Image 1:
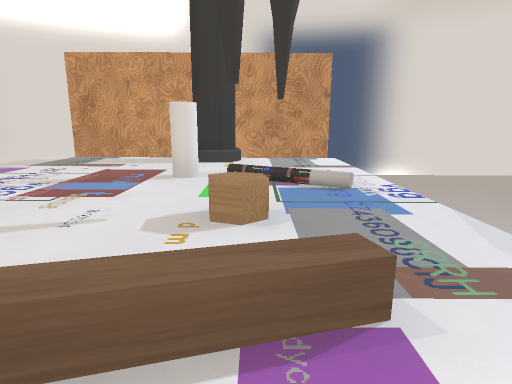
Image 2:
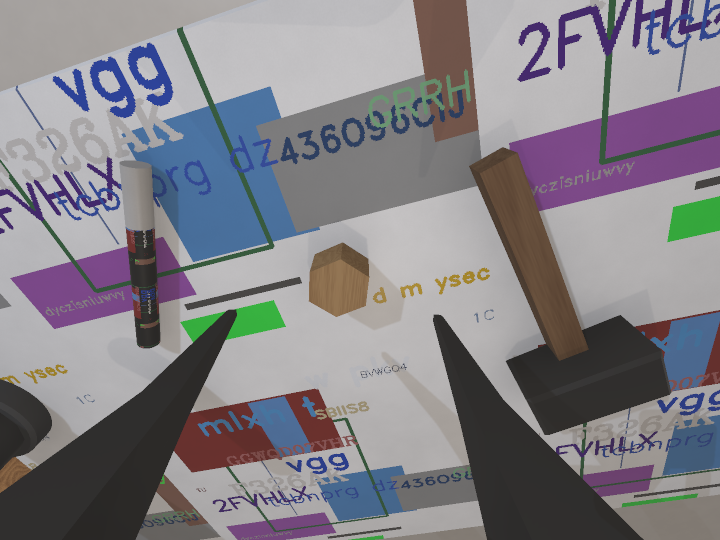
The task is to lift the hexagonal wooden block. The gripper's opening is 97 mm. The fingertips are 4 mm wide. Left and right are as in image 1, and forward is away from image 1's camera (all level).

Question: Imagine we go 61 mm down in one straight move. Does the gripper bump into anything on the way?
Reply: No
